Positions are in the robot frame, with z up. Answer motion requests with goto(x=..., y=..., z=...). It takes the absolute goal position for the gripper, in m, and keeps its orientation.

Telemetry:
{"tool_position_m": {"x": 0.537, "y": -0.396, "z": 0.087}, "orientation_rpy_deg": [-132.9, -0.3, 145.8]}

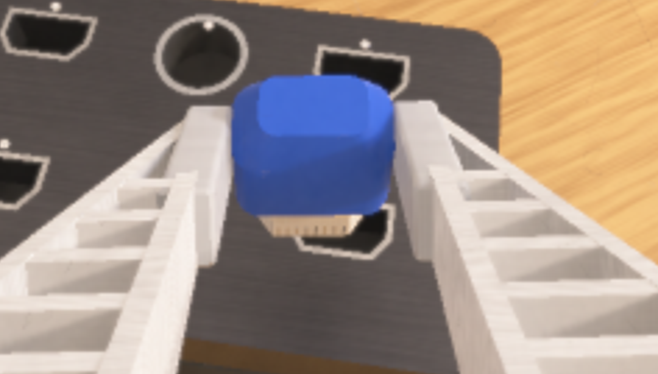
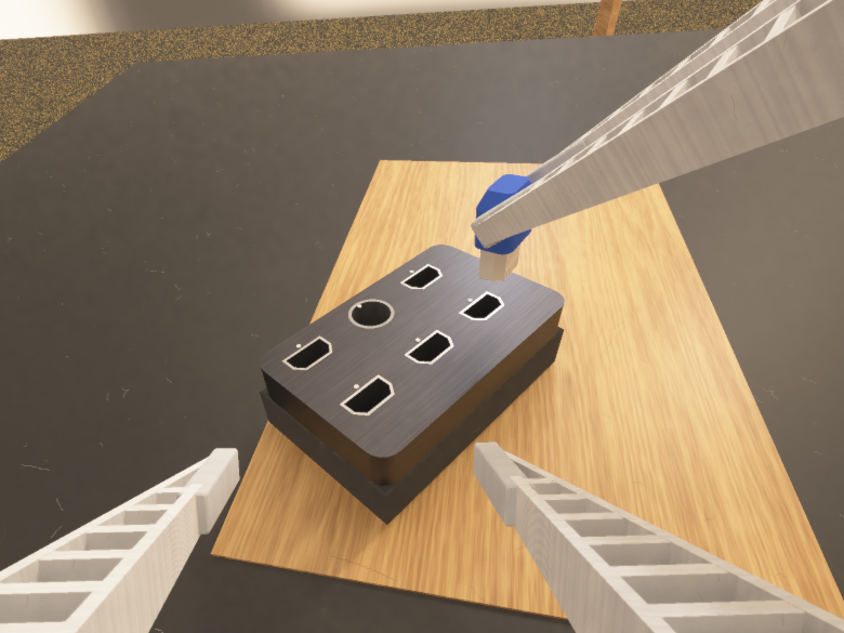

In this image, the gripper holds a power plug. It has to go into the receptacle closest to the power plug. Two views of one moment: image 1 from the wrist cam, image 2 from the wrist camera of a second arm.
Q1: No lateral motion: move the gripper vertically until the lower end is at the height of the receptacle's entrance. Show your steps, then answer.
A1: Now at {"x": 0.537, "y": -0.396, "z": 0.087}
Move by {"x": 0.000, "y": 0.000, "z": -0.026}
x: 0.537 + 0.000 = 0.537
y: -0.396 + 0.000 = -0.396
z: 0.087 - 0.026 = 0.061
So: goto(x=0.537, y=-0.396, z=0.061)

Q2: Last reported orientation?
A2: [-132.9, -0.3, 145.8]
